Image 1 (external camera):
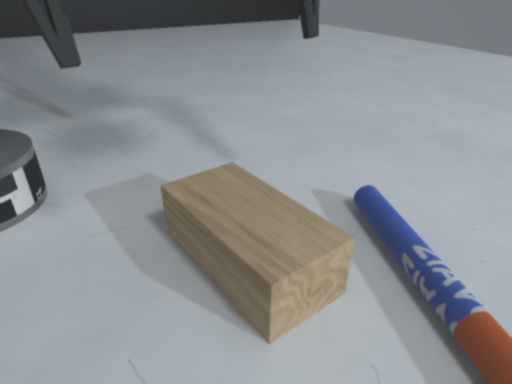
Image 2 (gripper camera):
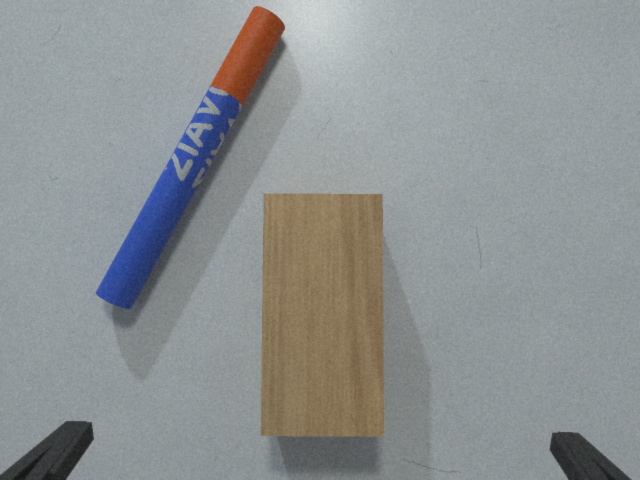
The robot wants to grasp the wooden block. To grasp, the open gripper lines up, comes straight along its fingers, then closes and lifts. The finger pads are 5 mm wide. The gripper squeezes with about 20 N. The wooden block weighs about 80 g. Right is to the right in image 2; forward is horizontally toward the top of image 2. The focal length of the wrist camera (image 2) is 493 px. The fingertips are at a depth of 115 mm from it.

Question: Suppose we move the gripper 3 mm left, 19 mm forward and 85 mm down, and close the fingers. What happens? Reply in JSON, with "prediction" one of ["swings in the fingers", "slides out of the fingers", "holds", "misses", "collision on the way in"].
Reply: {"prediction": "holds"}

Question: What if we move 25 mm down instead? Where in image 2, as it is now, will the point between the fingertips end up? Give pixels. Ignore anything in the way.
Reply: (321, 407)
